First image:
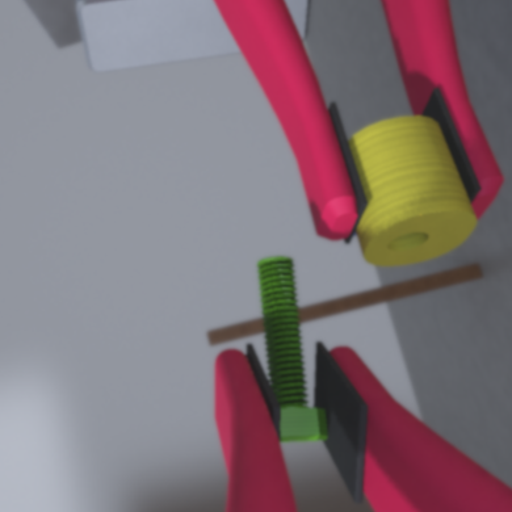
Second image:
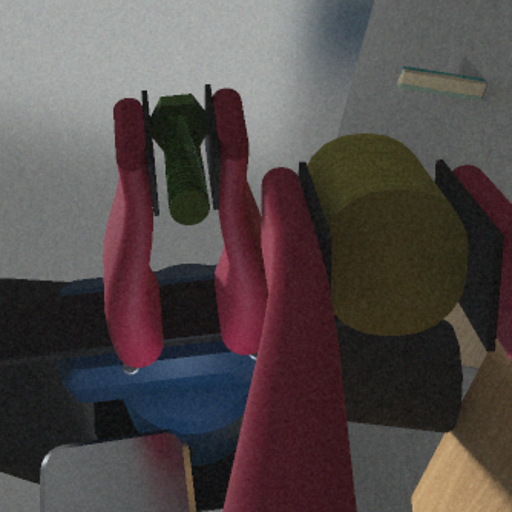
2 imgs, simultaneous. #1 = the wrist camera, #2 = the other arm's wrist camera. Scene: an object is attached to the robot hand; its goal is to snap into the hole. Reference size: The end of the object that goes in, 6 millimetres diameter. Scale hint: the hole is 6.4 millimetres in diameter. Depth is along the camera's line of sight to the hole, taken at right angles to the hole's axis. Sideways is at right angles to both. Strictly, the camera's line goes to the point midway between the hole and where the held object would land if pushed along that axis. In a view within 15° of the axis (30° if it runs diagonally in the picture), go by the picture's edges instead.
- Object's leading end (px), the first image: (275, 261)
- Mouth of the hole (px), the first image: (408, 241)
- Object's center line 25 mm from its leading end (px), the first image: (291, 423)
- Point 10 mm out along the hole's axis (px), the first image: (427, 297)
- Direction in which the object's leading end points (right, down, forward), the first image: [-0.03, -0.95, 0.32]
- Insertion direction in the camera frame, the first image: [-0.11, -0.88, 0.47]
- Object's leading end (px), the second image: (189, 209)
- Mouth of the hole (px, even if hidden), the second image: (349, 197)
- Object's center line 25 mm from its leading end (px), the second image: (179, 124)
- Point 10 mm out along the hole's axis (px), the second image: (337, 169)
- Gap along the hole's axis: 1.3 mm
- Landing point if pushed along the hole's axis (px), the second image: (189, 213)
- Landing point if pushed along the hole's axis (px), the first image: (273, 253)
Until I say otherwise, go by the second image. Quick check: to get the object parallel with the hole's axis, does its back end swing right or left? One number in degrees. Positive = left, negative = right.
-3
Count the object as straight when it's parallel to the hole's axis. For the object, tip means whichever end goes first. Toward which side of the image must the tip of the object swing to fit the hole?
Left
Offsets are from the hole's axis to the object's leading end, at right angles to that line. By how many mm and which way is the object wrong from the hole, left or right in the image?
22.3 mm left
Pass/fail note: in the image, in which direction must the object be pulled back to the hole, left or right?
Right
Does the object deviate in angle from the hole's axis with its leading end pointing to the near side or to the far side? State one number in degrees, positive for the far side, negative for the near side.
10
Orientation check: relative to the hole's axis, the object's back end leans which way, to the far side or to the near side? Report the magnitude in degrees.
Near side, 10°
